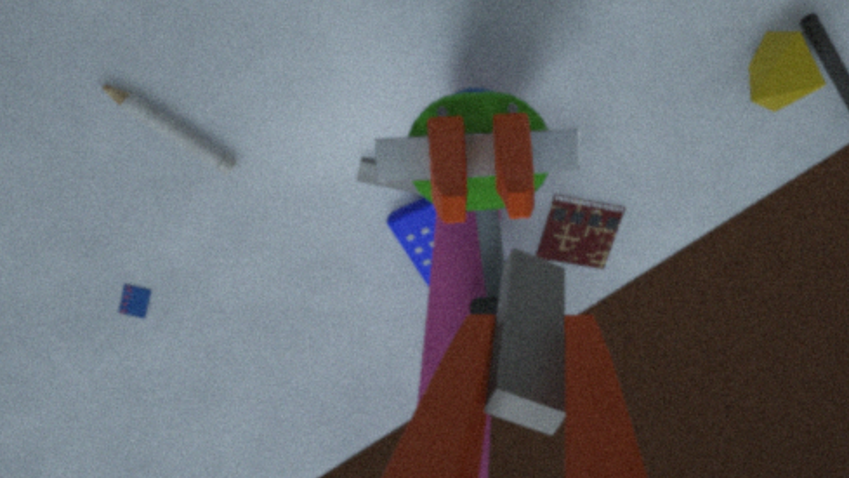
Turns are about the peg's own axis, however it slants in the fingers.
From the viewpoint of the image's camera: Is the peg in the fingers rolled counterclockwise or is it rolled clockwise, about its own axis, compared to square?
Clockwise
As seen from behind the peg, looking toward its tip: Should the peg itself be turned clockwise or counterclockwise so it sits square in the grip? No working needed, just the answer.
Counterclockwise
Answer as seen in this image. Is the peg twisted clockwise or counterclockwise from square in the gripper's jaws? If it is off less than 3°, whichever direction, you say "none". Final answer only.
Clockwise
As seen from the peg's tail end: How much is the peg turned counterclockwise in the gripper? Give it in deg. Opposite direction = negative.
-25.4
